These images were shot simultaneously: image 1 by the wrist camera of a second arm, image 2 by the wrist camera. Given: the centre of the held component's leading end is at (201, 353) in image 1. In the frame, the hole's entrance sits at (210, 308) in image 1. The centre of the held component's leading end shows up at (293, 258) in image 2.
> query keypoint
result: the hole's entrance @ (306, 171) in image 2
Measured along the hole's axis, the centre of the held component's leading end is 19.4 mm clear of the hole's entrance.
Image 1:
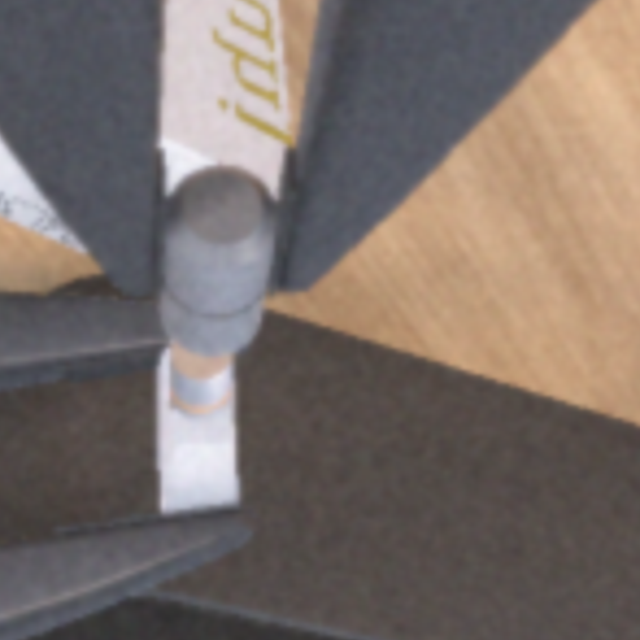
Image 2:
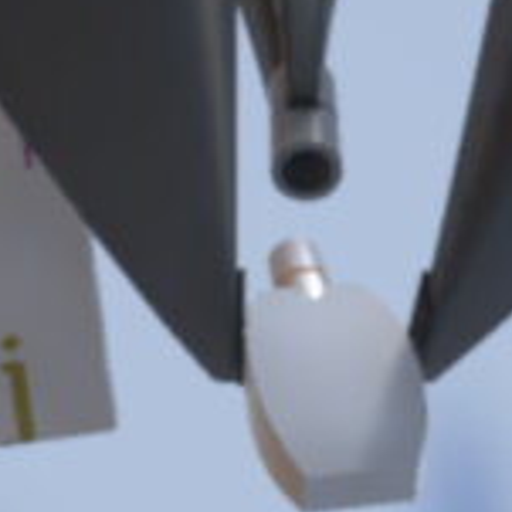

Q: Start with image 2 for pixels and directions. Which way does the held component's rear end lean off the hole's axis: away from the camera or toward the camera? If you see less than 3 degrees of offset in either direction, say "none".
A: none

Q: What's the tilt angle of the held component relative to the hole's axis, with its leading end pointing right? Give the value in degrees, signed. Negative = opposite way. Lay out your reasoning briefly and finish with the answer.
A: Leading end at (293, 258)
30 mm back along its center line: (341, 423)
If it were straight, that would be at (299, 422)
The difference has a component of 42.6 px right
At about 9.0 px/mm, that's 42.6 / 9.0 = 4.7 mm
Its rear end leans asin(4.7 / 30) = 9° that way, so its leading end points left
Final answer: -9

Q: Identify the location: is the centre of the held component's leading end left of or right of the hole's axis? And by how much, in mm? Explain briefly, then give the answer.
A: Leading end at (293, 258), hole at (306, 171)
Gap along the axis ≈ 19.4 mm
Pushed straight in, it lands at (290, 171)
Its miss has a component of 16.6 px left
Scale that way ≈ 7.35 px/mm
Offset = 16.6 / 7.35 = 2.3 mm
Final answer: 2.3 mm left
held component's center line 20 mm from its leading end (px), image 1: (197, 436)
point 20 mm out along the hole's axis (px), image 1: (202, 375)
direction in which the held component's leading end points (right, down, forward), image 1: [-0.04, -0.54, -0.84]
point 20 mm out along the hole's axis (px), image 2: (311, 261)
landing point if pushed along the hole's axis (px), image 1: (209, 286)
